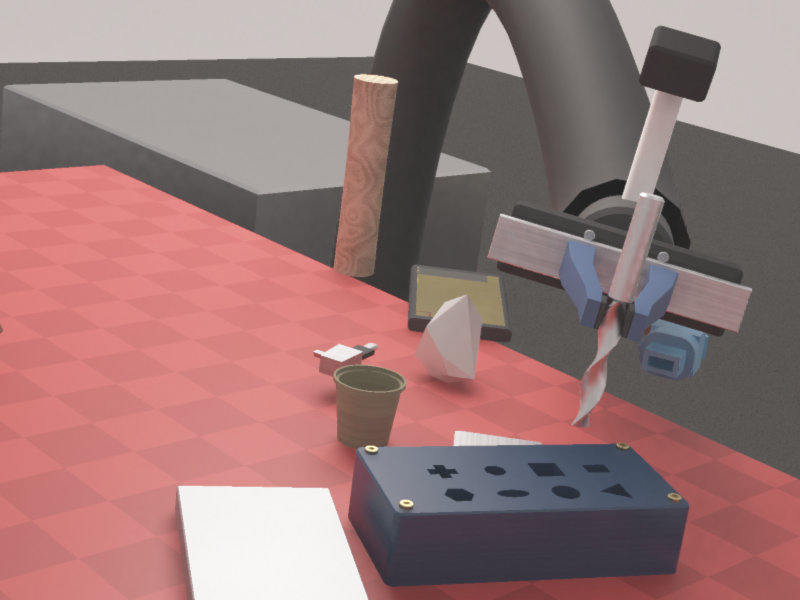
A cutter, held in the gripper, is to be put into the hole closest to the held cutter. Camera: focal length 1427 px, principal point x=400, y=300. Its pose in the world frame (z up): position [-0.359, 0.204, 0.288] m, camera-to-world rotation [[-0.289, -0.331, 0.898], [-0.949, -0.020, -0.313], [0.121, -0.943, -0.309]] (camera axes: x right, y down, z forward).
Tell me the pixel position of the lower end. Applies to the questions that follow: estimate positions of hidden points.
x=580, y=425

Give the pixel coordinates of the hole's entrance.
x=566, y=492

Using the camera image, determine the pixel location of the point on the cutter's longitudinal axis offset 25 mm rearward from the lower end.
x=599, y=363

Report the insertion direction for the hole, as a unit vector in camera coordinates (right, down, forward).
[-0.12, 0.94, 0.31]

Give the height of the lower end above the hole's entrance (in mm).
26

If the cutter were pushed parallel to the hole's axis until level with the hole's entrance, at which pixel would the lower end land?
x=569, y=486

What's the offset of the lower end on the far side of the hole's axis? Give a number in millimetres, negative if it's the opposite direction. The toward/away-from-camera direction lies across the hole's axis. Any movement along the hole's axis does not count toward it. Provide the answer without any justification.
+5

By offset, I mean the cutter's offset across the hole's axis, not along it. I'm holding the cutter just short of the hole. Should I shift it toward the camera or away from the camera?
I should shift it toward the camera.

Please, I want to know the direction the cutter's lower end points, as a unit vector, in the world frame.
[-0.04, 0.17, -0.99]

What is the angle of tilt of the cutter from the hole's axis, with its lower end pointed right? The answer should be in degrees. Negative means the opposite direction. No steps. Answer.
-7

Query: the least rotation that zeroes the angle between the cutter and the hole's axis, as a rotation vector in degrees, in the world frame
[-10, -2, 0]

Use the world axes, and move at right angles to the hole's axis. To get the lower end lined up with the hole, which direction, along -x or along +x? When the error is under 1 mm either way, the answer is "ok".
-x

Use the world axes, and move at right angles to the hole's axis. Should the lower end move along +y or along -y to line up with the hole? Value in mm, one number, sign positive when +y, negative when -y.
+3

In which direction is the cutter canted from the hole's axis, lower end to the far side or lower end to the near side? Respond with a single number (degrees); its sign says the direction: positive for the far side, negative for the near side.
-7

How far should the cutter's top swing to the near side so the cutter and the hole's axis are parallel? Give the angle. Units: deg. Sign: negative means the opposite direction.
+7

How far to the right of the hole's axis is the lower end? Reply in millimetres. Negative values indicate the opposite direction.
+1
